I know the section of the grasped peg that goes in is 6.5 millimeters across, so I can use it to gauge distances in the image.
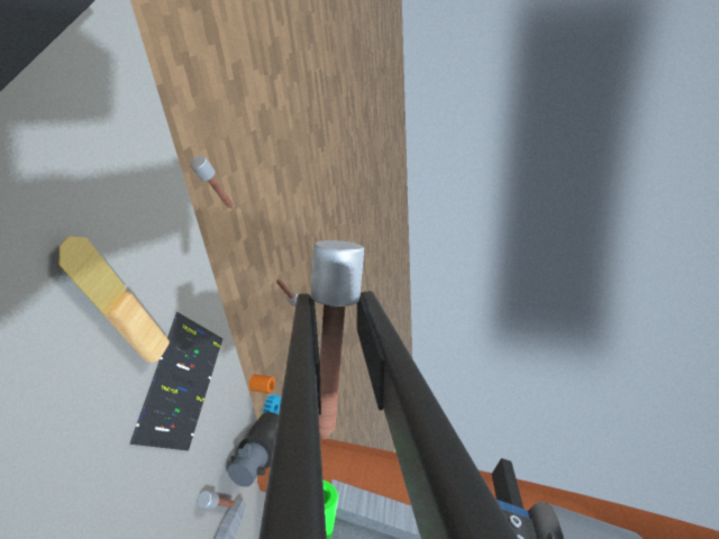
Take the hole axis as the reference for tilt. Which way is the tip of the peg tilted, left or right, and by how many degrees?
Right, 3 degrees
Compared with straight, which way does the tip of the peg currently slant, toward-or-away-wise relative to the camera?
Toward the camera
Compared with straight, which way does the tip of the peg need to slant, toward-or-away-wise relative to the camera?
Away from the camera
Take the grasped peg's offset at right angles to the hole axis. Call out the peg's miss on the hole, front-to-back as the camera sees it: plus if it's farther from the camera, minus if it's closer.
+5 mm
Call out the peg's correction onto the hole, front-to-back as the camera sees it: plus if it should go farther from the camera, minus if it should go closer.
-5 mm
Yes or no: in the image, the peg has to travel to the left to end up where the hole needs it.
No
